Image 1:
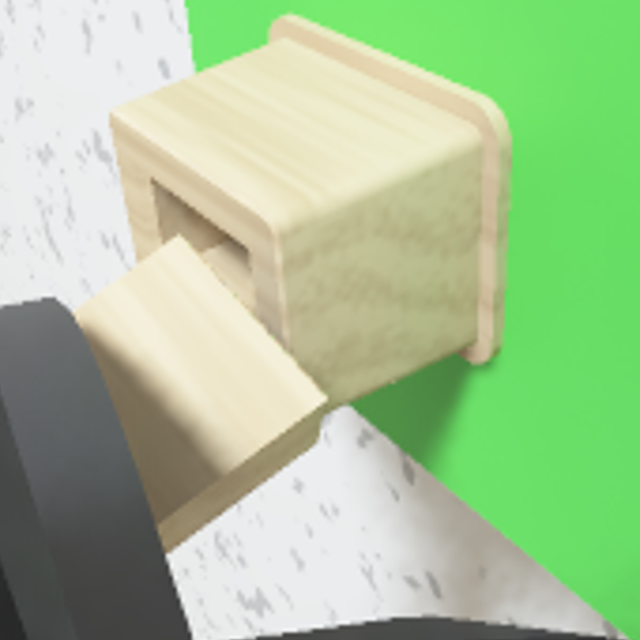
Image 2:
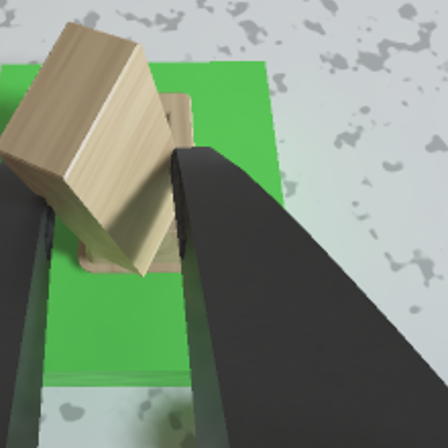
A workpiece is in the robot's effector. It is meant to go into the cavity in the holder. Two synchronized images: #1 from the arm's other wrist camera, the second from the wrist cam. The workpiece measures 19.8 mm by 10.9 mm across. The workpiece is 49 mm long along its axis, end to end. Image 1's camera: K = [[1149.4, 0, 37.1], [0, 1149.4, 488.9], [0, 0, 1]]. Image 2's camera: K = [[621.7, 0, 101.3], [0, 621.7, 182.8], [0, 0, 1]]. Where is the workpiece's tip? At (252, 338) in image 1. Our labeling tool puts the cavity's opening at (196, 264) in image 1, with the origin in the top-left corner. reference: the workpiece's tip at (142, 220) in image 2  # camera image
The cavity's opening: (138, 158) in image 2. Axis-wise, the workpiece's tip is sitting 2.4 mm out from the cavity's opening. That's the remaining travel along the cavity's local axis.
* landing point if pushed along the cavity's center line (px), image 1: (276, 327)
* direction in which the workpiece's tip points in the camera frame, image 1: [0.81, -0.59, 0.04]
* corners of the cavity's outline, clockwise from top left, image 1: (139, 177), (243, 255), (256, 358), (157, 272)
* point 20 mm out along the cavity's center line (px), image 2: (142, 108)
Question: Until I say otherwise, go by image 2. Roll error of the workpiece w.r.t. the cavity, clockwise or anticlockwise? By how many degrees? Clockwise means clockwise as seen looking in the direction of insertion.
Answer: clockwise, 29°
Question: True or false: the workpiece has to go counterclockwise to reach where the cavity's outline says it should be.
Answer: True.
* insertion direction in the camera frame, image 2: [0.02, 0.41, 0.91]
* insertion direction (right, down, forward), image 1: [0.89, -0.42, 0.16]
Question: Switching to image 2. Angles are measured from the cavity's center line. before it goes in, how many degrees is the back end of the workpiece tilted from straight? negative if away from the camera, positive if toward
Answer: +4°
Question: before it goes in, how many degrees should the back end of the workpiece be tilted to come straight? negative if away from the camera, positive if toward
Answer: -4°
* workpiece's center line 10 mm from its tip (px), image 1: (162, 404)
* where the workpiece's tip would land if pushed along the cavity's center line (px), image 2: (141, 224)
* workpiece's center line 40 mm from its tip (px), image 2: (86, 129)
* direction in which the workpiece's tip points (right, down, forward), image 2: [0.25, 0.37, 0.90]
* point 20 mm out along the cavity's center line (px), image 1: (14, 344)
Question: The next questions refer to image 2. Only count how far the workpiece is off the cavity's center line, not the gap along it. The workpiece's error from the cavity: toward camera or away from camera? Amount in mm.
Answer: Toward camera, 14.6 mm.
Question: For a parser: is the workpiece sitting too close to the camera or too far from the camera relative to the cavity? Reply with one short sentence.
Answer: It is too close to the camera.
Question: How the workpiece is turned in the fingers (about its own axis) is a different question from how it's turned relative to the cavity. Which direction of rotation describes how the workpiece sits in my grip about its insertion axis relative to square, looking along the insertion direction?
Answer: Clockwise
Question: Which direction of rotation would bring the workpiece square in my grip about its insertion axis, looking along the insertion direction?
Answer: Counterclockwise
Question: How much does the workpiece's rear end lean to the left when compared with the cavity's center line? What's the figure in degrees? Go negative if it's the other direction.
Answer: 13
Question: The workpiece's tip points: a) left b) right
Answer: b
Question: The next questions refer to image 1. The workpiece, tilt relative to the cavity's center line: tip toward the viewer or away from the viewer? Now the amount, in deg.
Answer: toward, 6°
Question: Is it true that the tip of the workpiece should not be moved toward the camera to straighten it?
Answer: Yes
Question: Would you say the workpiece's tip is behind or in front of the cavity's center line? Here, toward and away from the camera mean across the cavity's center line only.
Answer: in front
